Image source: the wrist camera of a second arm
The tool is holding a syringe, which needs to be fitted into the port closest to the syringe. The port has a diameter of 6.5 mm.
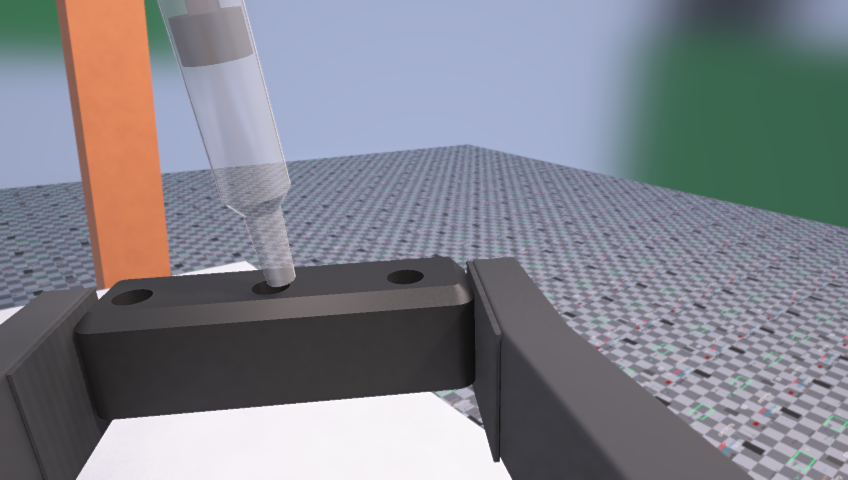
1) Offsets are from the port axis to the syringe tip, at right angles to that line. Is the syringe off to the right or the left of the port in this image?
The right
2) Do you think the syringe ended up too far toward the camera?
Yes
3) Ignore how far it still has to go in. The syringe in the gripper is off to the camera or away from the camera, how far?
To the camera, 4.2 mm.
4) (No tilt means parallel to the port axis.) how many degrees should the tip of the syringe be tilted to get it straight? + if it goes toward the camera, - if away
+6.0°
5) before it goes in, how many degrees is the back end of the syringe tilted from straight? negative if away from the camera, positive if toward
+6.0°
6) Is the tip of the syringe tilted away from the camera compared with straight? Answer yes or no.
yes
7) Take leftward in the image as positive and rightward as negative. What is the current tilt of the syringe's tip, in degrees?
-7.1°
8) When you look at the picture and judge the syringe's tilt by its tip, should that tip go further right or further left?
The tip should go further left.
